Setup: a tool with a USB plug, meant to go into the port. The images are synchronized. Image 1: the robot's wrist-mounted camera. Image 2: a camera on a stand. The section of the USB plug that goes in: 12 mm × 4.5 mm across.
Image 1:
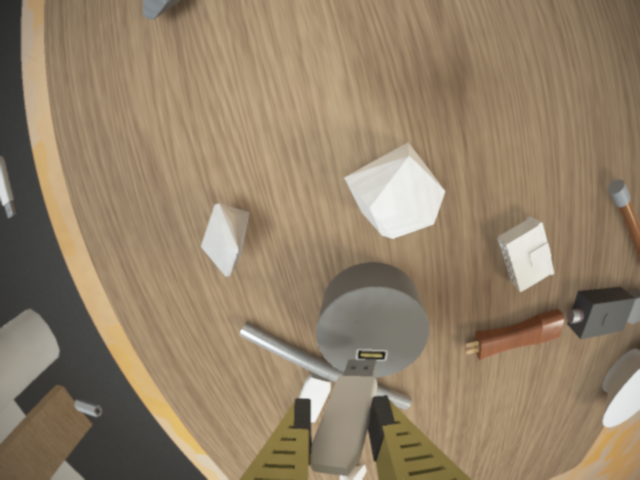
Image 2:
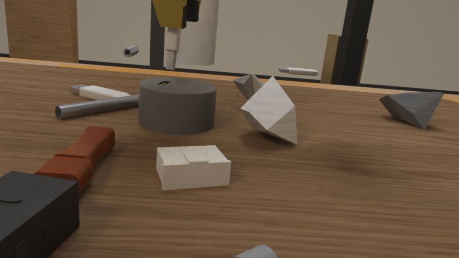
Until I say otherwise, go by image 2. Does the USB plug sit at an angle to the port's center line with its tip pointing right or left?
left
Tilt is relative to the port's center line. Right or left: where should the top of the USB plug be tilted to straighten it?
left
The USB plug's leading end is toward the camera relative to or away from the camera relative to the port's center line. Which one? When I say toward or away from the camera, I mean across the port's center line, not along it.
away
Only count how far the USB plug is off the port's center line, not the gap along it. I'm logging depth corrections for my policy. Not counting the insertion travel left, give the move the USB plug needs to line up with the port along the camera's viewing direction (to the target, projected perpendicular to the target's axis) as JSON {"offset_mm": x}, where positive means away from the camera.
{"offset_mm": -3.2}
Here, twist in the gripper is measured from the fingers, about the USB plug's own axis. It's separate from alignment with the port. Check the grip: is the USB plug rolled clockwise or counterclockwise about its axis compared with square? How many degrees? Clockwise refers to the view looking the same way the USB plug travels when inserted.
counterclockwise, 13°
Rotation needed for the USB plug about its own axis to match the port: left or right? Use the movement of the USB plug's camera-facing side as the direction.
left
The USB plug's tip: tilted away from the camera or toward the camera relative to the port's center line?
toward
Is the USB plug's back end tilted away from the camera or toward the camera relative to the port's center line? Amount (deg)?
away, 9°
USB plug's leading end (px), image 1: [362, 363]
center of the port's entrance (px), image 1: [371, 355]
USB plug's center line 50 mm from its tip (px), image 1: [332, 462]
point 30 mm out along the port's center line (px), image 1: [373, 405]
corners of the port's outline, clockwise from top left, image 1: [358, 349], [386, 351], [384, 360], [357, 358]
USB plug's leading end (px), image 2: [170, 69]
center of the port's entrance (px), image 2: [164, 83]
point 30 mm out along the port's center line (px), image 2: [165, 35]
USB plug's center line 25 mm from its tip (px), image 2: [174, 30]
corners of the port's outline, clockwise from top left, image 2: [156, 84], [164, 80], [171, 81], [164, 85]
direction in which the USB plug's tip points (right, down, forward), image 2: [-0.13, 0.98, 0.14]
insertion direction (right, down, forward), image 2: [-0.09, 0.95, 0.30]
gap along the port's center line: 8.3 mm
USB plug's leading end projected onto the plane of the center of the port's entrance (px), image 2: [169, 82]
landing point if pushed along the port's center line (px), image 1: [362, 350]
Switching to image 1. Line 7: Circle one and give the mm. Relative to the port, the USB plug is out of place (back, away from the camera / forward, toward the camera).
Forward, toward the camera, 2.7 mm
